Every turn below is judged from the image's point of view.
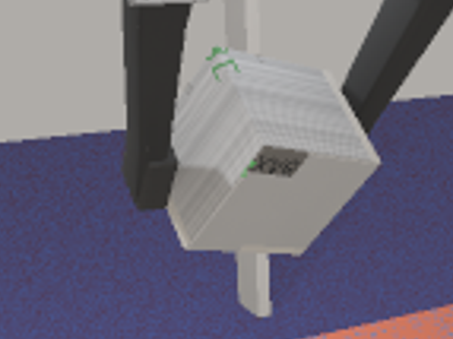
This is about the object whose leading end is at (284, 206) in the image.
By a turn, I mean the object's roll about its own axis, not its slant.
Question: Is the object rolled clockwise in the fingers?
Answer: Yes
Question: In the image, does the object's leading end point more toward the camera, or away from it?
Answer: Toward
